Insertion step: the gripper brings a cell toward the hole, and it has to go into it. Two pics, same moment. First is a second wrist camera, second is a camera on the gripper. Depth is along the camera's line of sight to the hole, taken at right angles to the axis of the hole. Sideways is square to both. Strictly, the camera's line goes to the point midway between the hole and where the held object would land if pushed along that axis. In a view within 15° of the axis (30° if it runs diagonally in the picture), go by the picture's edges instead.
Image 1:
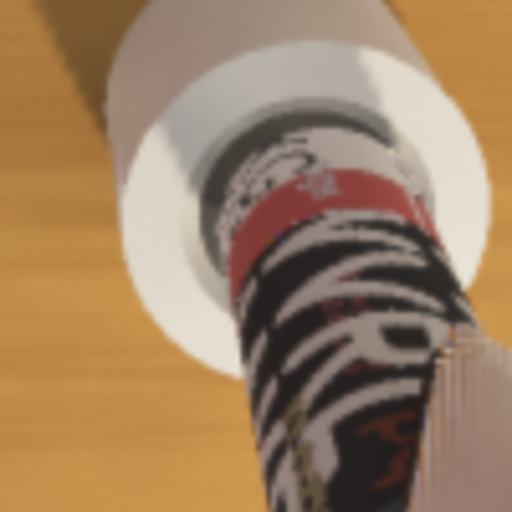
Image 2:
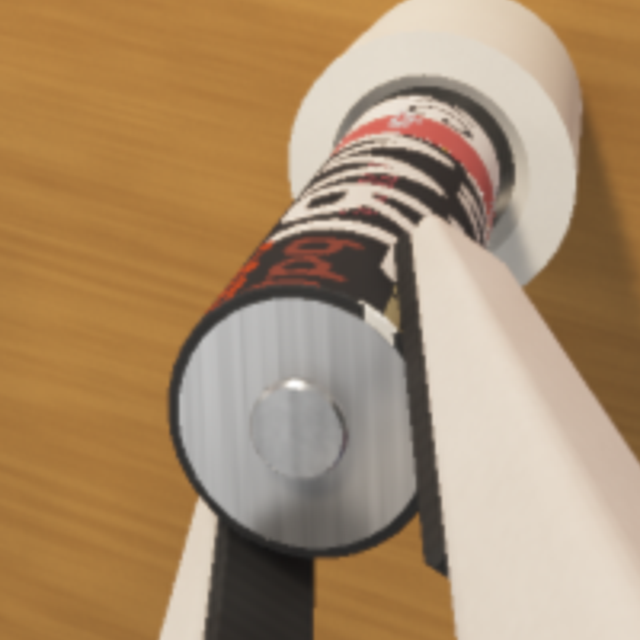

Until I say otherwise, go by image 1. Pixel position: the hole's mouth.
(309, 219)
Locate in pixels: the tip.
(322, 223)
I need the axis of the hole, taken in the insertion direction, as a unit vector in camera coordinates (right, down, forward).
[-0.23, -0.35, 0.91]
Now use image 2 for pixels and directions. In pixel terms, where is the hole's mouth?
(428, 172)
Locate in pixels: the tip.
(418, 175)
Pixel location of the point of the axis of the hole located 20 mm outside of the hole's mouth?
(403, 223)
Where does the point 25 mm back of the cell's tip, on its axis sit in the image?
(390, 235)
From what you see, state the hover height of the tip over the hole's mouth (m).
0.0016
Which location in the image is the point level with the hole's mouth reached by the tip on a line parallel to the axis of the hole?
(420, 172)
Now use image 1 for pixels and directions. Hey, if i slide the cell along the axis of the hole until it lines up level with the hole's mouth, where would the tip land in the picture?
(319, 218)
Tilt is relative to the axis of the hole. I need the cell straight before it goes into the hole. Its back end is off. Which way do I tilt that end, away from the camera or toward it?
Toward the camera.
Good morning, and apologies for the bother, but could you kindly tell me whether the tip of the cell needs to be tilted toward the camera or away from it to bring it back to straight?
Away
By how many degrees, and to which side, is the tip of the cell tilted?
2° to the right
